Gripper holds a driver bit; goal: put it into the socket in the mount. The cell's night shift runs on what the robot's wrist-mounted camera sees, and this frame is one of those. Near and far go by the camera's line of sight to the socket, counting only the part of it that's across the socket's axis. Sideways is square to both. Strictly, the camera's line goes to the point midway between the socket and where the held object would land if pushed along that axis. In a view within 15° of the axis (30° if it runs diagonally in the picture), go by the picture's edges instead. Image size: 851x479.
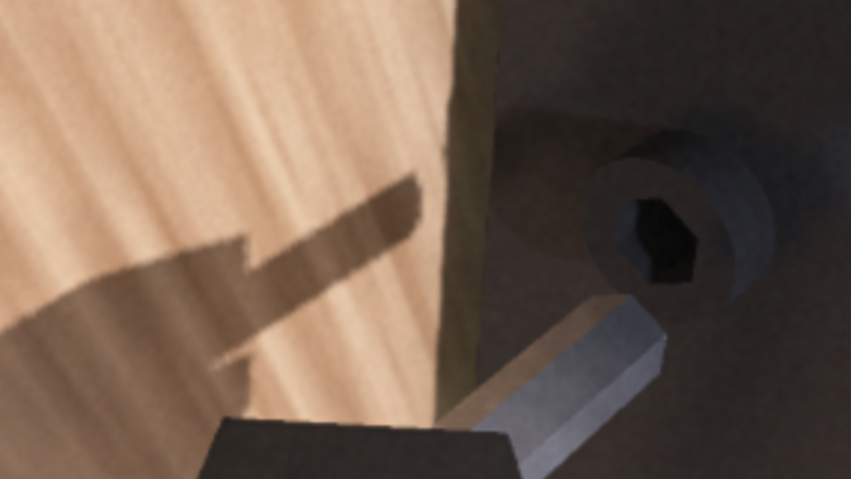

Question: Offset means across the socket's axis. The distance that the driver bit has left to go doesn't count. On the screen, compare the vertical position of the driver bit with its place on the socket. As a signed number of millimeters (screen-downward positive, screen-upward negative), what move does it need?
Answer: -4.1 mm
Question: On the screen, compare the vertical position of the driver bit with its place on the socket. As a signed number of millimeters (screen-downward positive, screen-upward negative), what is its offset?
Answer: +4.1 mm
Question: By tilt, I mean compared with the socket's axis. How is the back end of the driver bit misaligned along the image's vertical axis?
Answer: Tilted down
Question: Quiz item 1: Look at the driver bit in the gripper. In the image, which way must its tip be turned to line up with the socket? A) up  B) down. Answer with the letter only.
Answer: B
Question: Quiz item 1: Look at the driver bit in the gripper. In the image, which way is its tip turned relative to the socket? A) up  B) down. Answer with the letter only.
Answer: A
